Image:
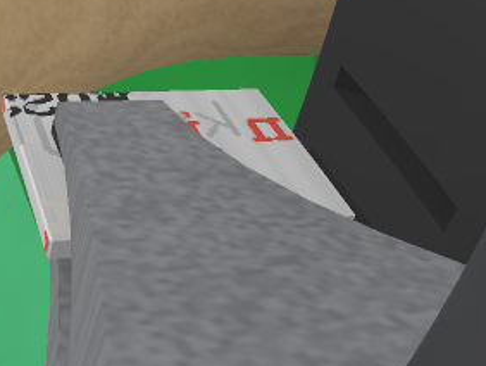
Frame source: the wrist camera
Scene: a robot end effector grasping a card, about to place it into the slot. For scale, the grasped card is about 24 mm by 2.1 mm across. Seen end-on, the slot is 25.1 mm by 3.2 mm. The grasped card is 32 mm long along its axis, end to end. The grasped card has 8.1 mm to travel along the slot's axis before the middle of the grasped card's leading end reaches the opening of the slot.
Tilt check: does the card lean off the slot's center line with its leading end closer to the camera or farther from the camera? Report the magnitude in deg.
0°
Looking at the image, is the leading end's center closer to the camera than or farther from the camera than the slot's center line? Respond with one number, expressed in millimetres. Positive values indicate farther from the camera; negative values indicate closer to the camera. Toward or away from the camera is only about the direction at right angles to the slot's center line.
+6.2
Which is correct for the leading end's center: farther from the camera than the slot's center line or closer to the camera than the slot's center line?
farther
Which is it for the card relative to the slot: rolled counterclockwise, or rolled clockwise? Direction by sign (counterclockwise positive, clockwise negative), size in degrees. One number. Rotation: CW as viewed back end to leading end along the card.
+3
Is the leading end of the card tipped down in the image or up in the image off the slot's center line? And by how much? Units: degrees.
0°
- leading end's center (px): (301, 153)
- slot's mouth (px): (390, 141)
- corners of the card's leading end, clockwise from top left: (258, 88), (356, 215), (349, 231), (254, 103)
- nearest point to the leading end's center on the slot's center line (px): (333, 145)
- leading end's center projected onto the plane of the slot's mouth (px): (357, 149)
